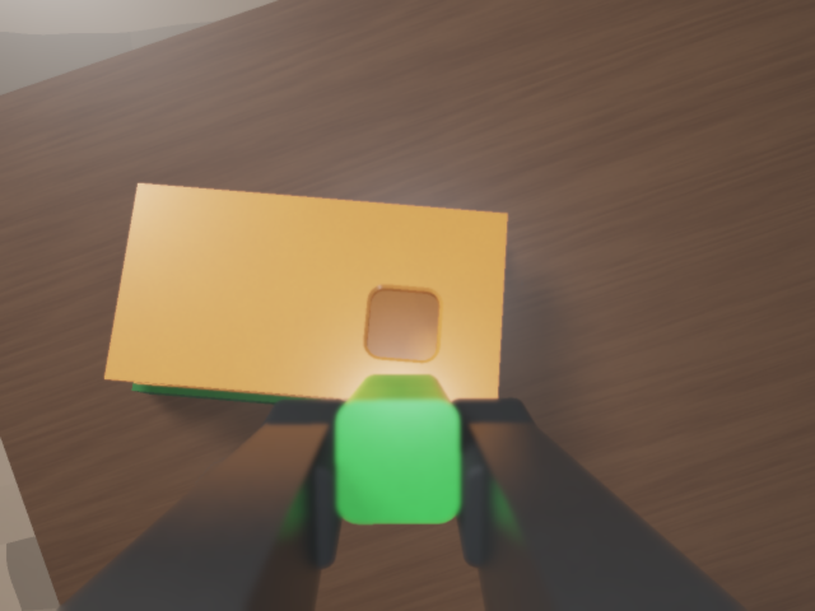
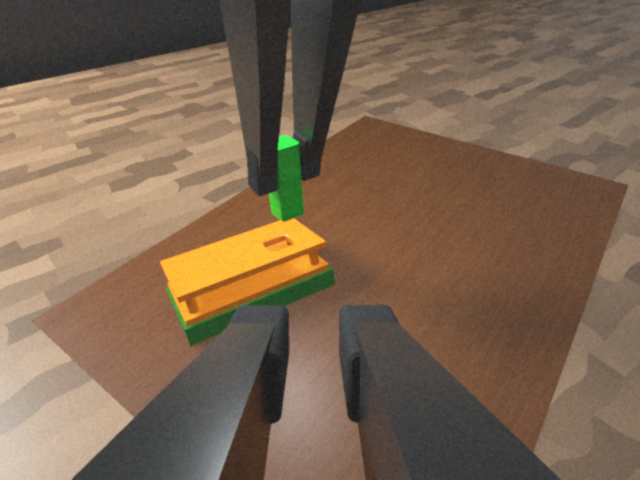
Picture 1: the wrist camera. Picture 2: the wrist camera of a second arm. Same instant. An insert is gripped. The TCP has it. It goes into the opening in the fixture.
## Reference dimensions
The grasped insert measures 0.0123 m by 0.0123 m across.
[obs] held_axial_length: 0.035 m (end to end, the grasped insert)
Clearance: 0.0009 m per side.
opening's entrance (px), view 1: (403, 323)
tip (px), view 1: (401, 413)
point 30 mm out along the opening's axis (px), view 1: (404, 292)
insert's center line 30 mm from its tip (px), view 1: (398, 452)
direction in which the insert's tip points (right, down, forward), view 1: [0.00, 0.03, 1.00]
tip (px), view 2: (287, 212)
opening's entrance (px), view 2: (278, 242)
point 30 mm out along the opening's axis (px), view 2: (268, 189)
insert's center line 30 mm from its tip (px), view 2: (281, 152)
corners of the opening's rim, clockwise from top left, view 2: (261, 242), (285, 233), (296, 243), (271, 252)
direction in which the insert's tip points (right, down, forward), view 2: [0.05, 0.81, 0.58]
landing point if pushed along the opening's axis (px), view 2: (295, 255)
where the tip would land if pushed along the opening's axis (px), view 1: (400, 414)
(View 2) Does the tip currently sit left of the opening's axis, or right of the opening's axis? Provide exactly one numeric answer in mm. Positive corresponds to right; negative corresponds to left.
7
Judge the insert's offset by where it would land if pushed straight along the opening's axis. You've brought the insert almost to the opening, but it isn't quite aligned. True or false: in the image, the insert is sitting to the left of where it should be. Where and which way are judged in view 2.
False
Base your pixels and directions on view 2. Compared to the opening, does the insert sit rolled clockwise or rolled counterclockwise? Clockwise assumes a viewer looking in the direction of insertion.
counterclockwise
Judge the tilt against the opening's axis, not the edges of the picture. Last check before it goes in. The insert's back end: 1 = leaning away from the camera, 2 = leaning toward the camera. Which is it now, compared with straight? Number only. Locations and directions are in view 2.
2
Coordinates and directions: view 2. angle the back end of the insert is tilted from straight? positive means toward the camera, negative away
+8°
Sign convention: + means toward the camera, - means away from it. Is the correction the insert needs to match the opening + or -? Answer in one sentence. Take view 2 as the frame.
The correction is -.
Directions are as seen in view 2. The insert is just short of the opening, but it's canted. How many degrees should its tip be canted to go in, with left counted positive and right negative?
-3°
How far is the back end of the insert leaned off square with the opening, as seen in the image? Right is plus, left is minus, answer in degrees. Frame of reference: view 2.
3°
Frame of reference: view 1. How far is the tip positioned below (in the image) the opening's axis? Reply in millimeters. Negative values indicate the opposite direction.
18
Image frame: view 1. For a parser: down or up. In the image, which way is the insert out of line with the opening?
down
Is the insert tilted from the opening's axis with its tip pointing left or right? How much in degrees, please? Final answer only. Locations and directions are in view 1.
right, 1 deg
